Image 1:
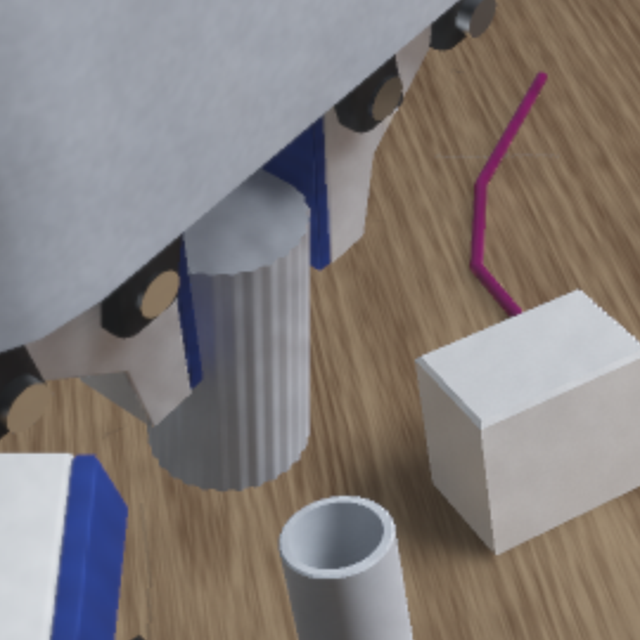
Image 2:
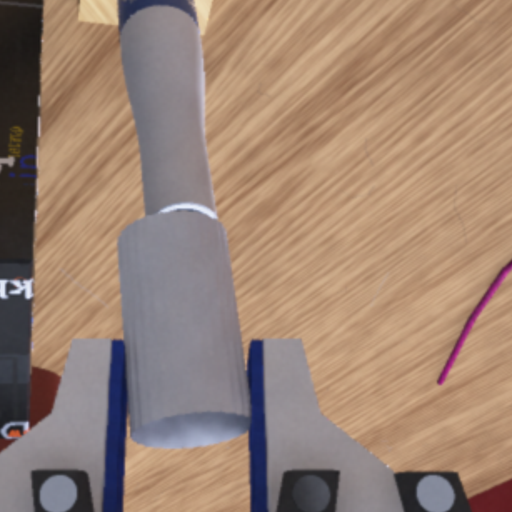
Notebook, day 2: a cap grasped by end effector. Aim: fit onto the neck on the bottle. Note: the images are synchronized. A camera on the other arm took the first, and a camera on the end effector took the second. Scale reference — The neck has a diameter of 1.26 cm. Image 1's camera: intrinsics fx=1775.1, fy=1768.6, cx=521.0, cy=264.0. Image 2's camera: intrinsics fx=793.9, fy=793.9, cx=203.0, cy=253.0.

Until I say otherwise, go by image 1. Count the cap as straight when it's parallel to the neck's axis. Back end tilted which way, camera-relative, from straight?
Toward the camera.
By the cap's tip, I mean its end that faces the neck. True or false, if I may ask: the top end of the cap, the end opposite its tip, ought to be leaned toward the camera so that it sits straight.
False
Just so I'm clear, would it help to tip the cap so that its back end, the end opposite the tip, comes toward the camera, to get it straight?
No
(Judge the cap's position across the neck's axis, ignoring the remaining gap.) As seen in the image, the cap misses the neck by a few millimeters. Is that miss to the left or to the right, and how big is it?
To the left, 9 mm
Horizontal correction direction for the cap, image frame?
right
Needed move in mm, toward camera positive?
7 mm
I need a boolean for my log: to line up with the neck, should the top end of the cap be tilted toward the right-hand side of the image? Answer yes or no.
no
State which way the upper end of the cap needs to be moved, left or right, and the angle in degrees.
Left, 7 degrees
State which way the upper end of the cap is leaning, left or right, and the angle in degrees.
Right, 7 degrees
